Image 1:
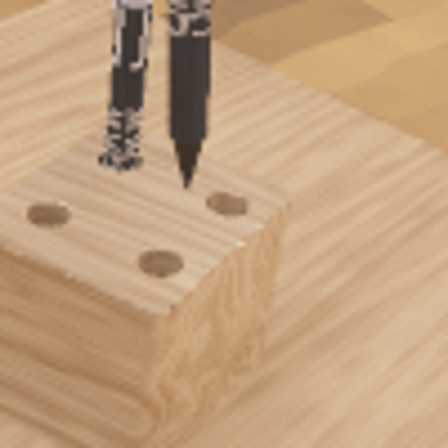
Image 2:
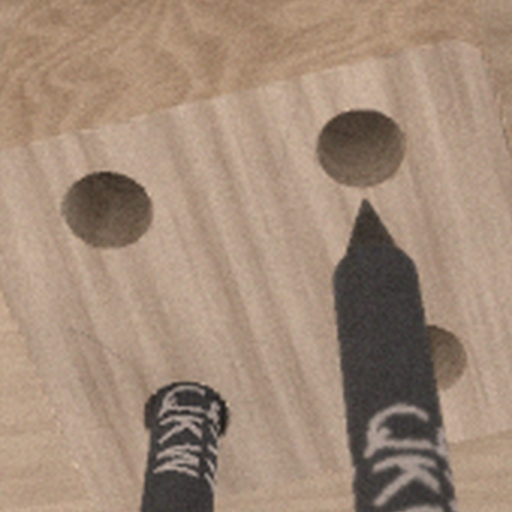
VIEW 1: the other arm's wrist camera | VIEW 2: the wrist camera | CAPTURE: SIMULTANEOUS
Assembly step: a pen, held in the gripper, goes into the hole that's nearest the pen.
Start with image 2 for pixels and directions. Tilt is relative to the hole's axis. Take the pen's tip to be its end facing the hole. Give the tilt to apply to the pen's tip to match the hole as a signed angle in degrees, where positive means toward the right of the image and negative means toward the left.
+2°

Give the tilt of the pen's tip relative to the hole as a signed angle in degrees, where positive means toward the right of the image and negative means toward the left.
-2°

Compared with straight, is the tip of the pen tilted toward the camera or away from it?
The tip is tilted 5° toward the camera.

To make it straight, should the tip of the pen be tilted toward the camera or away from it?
The tip should be tilted 5° away from the camera.

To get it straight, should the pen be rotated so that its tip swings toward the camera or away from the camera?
Away from the camera

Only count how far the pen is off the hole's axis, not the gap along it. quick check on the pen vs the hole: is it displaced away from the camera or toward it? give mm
toward the camera, 5.2 mm

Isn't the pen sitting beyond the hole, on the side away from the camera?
No
